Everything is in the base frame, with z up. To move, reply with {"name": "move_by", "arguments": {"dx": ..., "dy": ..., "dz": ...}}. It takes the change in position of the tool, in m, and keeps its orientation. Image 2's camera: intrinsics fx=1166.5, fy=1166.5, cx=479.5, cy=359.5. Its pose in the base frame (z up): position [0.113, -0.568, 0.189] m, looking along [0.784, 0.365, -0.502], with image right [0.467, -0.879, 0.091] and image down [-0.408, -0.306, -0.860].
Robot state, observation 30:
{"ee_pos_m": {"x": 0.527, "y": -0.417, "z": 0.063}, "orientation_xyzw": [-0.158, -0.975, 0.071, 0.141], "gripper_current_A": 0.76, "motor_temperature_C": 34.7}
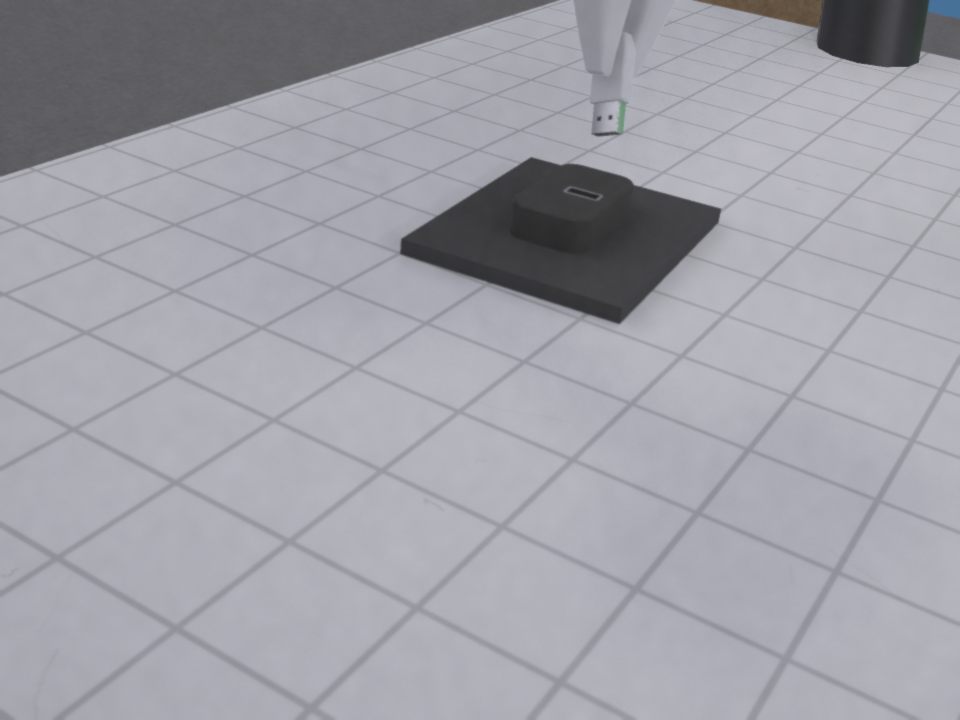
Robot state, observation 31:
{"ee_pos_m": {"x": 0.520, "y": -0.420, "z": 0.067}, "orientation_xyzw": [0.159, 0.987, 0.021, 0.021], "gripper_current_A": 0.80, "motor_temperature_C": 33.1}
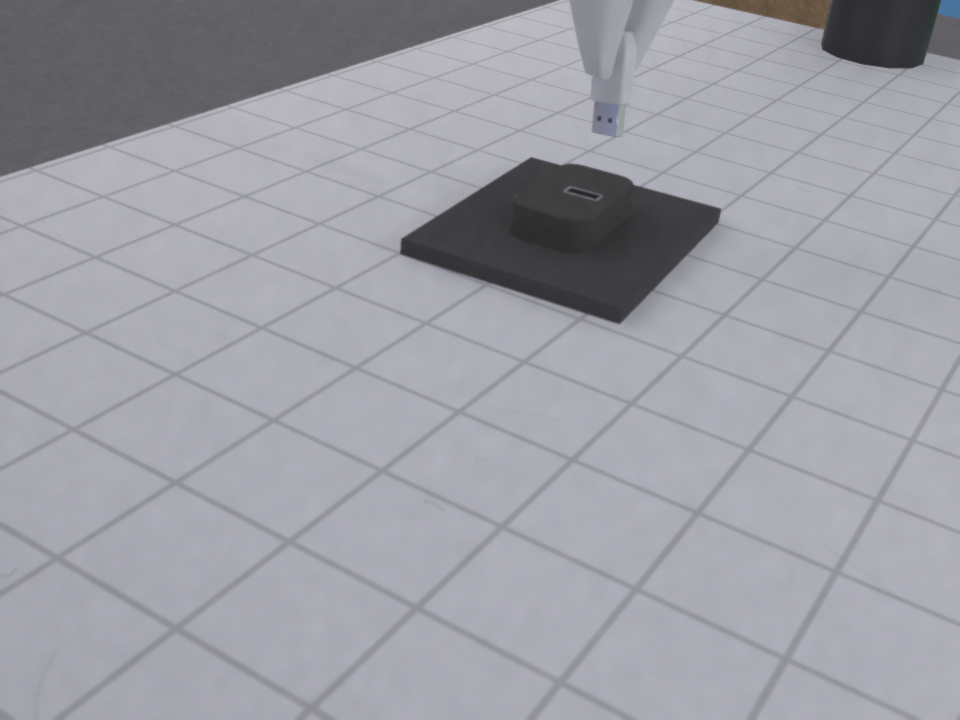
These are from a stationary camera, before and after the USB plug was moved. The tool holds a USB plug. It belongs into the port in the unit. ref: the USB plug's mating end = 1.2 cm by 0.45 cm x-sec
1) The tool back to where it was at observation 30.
{"name": "move_by", "arguments": {"dx": 0.007, "dy": 0.003, "dz": -0.004}}

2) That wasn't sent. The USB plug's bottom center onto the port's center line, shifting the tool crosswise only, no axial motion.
{"name": "move_by", "arguments": {"dx": -0.003, "dy": 0.005, "dz": 0.000}}

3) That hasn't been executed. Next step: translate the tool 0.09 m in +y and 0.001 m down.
{"name": "move_by", "arguments": {"dx": 0.000, "dy": 0.090, "dz": -0.001}}
